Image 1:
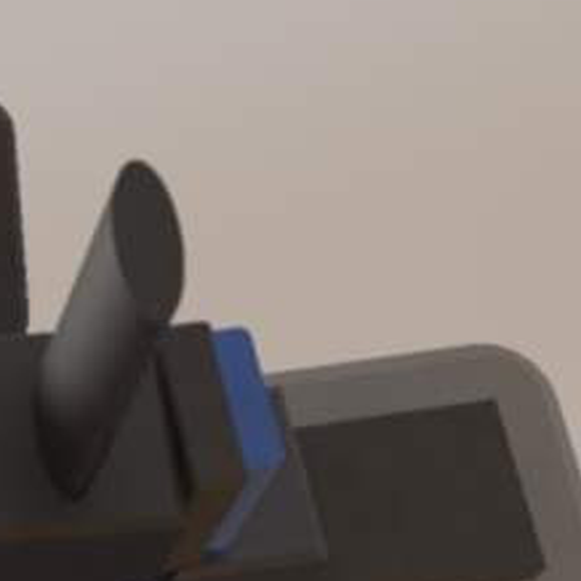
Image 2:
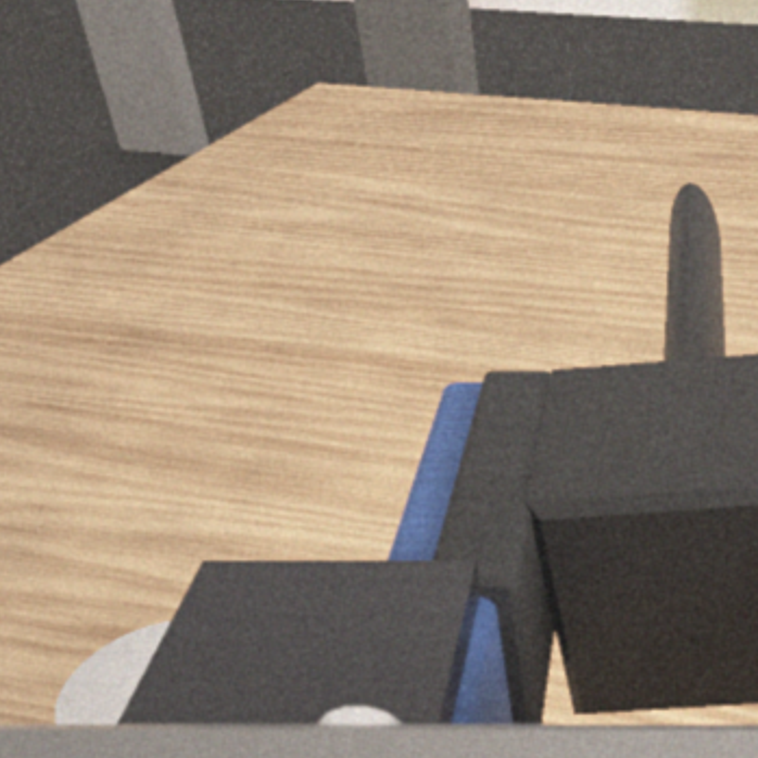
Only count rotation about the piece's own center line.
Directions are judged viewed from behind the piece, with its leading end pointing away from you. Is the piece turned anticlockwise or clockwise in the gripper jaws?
Anticlockwise
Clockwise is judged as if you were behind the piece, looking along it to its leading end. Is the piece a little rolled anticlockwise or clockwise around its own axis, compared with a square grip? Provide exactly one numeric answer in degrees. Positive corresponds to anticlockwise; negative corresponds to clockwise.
5
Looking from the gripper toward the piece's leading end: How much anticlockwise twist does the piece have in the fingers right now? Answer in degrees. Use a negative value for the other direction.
5
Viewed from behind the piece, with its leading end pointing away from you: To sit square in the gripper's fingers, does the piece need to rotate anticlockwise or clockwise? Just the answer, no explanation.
Clockwise
